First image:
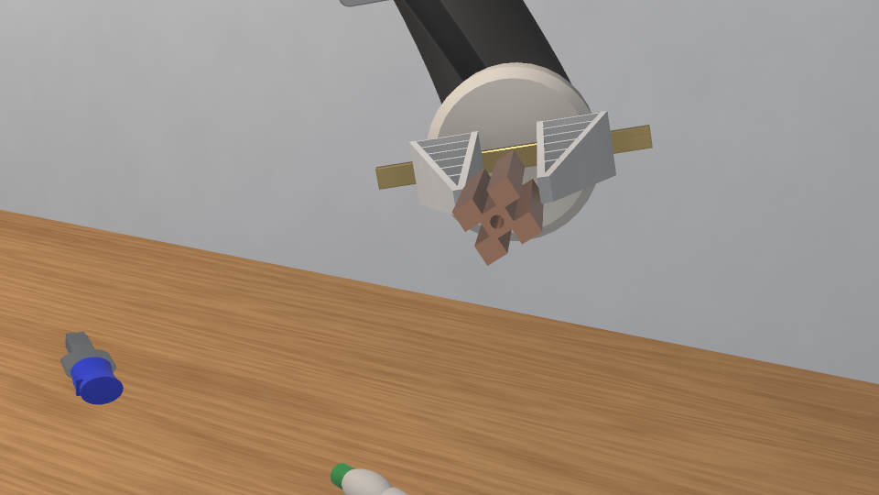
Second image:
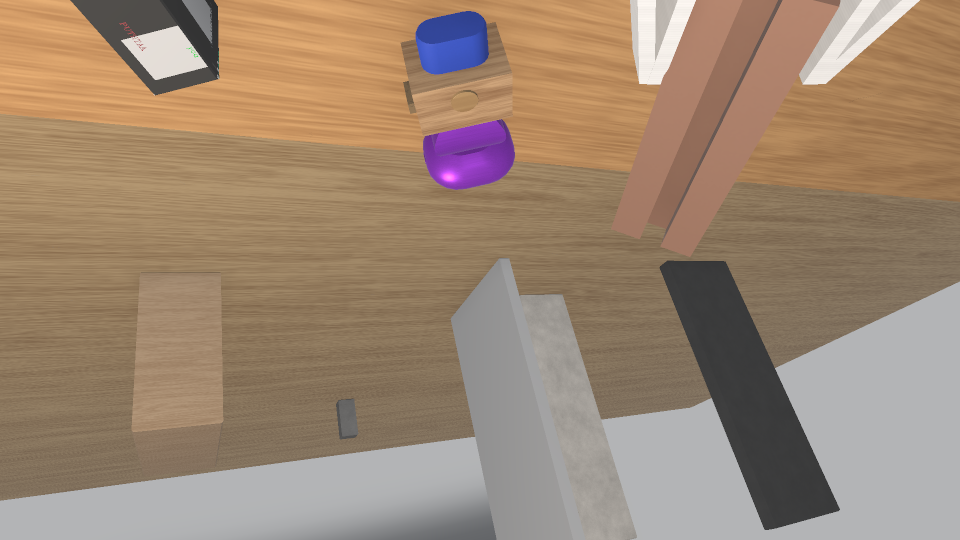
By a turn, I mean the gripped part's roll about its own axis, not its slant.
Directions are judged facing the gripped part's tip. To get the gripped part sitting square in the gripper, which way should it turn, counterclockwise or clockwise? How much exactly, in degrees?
Clockwise, 24°

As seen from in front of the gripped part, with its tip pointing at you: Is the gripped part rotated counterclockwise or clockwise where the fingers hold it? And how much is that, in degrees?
Counterclockwise, 24°

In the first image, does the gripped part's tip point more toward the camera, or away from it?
Toward

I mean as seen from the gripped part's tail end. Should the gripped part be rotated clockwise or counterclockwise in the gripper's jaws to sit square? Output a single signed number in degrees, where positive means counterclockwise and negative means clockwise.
24

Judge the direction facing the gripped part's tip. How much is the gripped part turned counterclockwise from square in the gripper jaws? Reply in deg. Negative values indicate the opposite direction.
24
